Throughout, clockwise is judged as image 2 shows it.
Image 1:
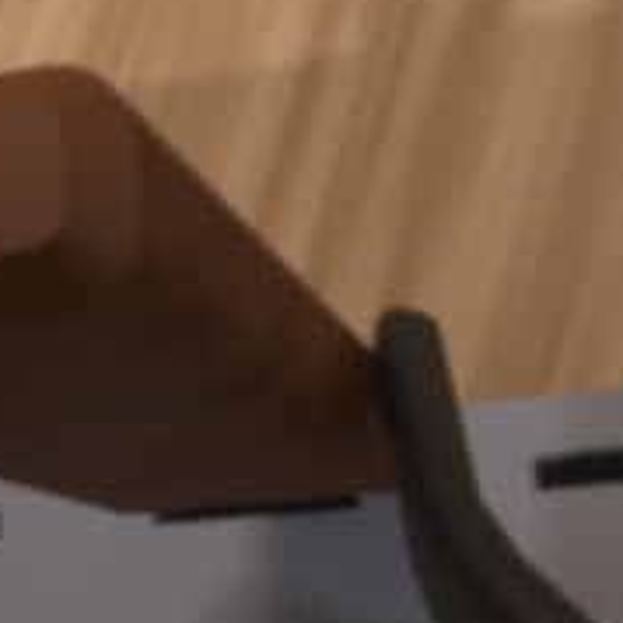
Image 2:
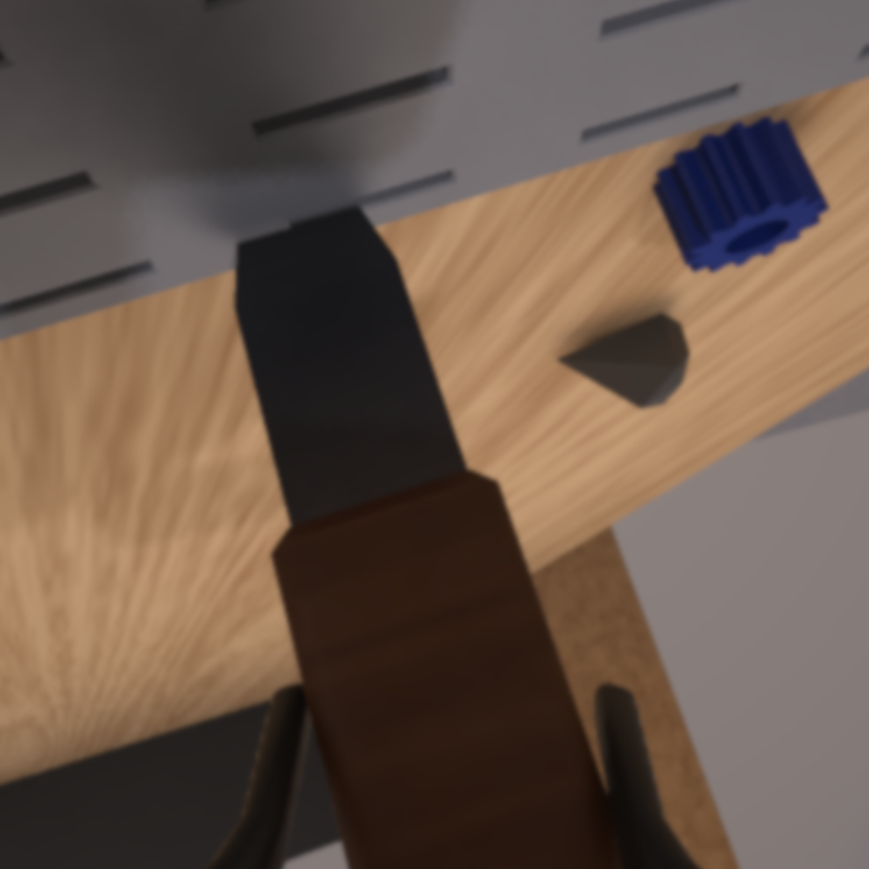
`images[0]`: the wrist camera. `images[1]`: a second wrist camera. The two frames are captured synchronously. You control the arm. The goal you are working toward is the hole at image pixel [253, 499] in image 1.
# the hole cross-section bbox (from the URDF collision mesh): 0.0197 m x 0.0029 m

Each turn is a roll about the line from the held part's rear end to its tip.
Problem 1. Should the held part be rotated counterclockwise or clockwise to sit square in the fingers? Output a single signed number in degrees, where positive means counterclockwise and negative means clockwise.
-3
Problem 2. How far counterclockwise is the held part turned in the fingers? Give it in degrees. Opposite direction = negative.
3
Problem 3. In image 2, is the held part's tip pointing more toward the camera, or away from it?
Away
